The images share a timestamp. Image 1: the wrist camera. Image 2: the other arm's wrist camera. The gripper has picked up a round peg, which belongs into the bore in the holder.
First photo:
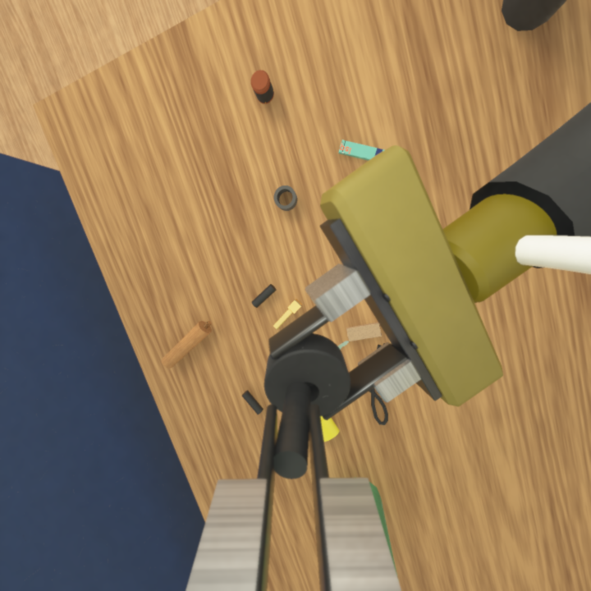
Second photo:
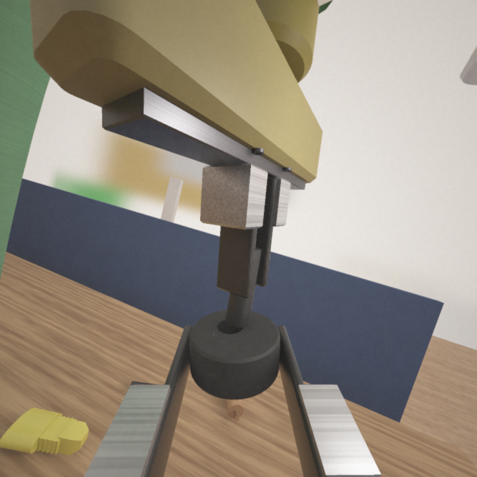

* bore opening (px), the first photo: (306, 392)
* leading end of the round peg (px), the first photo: (298, 392)
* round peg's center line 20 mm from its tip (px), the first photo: (295, 421)
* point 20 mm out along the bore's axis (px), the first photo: (308, 424)
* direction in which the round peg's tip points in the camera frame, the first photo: [0.09, -0.27, 0.96]
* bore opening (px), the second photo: (230, 326)
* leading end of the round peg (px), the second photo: (237, 321)
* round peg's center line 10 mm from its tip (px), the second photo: (240, 303)
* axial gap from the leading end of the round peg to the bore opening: 1.7 mm
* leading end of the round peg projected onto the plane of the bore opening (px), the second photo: (237, 323)
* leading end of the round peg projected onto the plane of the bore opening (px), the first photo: (298, 390)
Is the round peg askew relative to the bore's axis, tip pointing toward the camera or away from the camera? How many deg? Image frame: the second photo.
toward, 2°
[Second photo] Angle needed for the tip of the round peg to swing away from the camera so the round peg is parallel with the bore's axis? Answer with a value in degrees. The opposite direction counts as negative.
+2
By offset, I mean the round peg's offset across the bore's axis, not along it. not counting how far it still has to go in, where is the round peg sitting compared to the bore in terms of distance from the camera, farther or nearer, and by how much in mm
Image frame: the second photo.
farther, 2.3 mm
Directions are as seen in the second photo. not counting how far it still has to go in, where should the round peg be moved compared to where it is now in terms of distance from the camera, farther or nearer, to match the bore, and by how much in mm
nearer, 2.3 mm
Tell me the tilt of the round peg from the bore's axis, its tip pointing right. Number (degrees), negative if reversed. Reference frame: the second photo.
-8
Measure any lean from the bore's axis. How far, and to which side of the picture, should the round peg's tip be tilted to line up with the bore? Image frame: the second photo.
8° to the right
